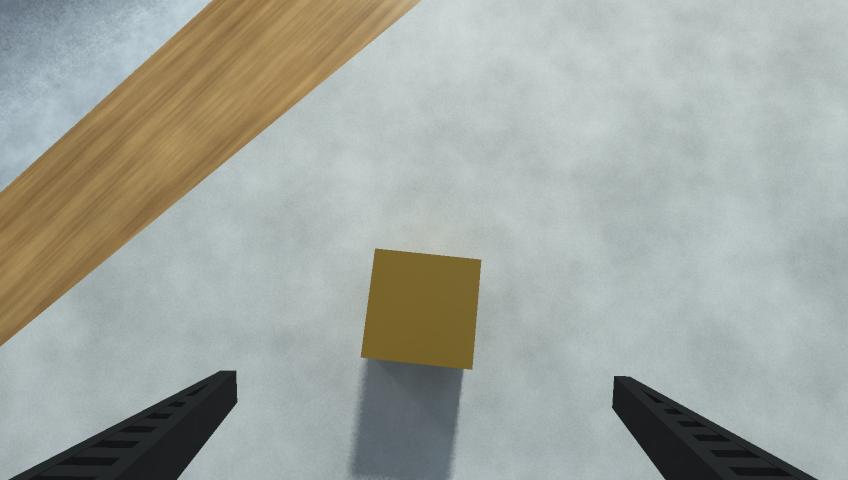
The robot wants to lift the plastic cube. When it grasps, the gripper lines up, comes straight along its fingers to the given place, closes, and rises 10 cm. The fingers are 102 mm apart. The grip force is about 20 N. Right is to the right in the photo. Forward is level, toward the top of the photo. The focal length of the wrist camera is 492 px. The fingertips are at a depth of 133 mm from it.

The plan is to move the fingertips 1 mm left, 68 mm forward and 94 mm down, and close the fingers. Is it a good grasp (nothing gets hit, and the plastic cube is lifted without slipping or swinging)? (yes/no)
no

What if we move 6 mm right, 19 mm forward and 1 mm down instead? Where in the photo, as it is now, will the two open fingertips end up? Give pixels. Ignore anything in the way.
(263, 315) and (626, 320)

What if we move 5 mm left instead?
(217, 386) and (593, 392)

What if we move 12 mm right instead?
(279, 386) and (655, 392)

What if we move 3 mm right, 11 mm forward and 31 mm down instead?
(283, 345) and (585, 350)
